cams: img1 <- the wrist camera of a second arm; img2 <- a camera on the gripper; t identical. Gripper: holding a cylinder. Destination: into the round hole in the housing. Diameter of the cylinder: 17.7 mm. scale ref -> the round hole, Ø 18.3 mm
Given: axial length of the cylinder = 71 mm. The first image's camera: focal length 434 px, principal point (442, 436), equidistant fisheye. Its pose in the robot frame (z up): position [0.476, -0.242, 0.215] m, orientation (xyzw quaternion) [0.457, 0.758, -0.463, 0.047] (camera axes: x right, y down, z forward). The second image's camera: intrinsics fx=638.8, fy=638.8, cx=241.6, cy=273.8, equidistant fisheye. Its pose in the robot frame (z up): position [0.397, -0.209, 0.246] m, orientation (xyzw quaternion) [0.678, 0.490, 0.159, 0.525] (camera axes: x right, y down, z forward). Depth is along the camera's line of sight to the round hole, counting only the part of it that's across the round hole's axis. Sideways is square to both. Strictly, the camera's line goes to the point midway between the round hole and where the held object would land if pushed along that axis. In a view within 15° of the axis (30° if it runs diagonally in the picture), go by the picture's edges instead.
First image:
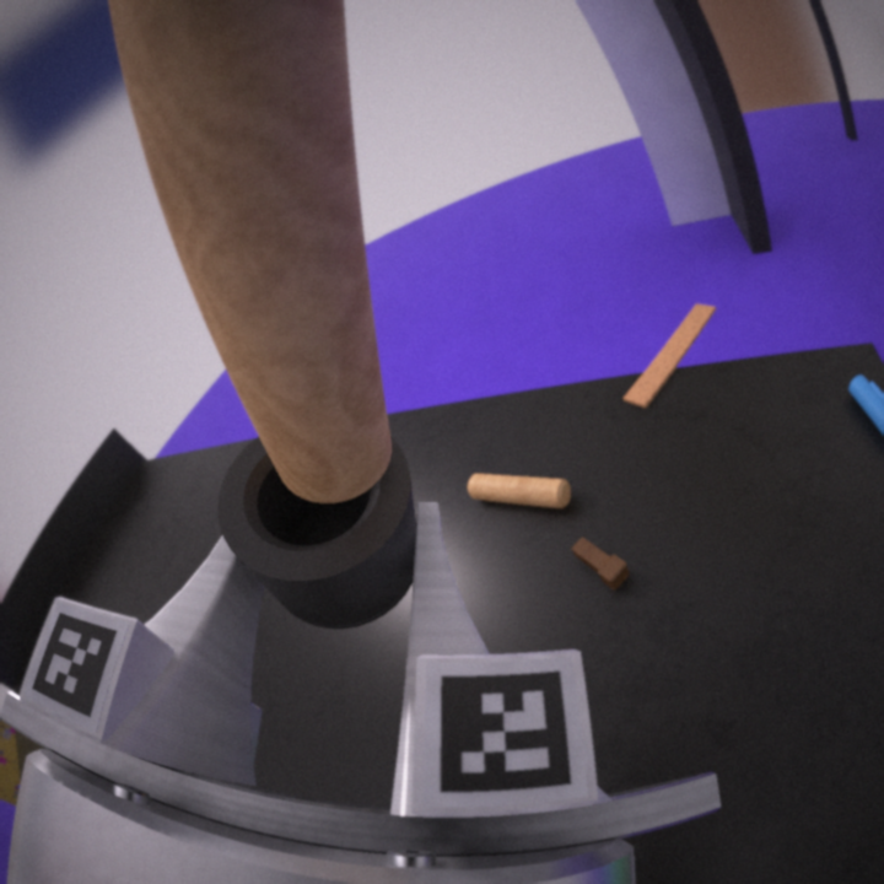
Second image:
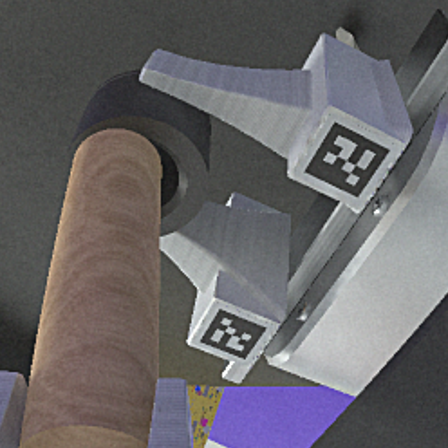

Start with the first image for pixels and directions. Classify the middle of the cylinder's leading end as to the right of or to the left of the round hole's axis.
Right
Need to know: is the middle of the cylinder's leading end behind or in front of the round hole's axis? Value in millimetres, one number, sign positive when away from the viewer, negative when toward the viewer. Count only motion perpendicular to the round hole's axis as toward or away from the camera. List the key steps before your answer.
The first image: tip at (335, 458), round hole at (309, 486)
The second image: tip at (117, 162), round hole at (134, 181)
Let g be the gap along the axis, d the offset away from the first image's camera, and s the offset to the right in the first image
s ≈ 5.3 mm
In the first image it looks 2.2 mm out along the axis: 0.62 g + 0.78 d - 0.05 s = 2.2
In the second image it looks -4.2 mm across the axis (right is positive): -0.95 d - 0.31 s = -4.2
Solving: g = 0.6 mm, d = 2.7 mm
Final answer: 2.7
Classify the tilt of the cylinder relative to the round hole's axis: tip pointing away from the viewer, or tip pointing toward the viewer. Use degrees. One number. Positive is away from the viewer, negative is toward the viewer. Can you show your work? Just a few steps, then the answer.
If it were straight, the cylinder would be seen about 41° from end-on
It's seen about 36° from end-on
Its back end leans 41 - 36 = 5° toward the viewer, so its tip points away from the viewer
Final answer: 5
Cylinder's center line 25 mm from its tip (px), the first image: (296, 331)
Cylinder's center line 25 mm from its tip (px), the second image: (108, 240)
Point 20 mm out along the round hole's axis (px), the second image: (121, 242)
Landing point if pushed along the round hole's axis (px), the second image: (118, 160)
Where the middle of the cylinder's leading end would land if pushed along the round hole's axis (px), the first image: (336, 461)
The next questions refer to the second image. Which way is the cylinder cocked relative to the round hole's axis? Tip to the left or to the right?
Left
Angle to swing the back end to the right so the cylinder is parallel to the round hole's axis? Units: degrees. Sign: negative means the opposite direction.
-4
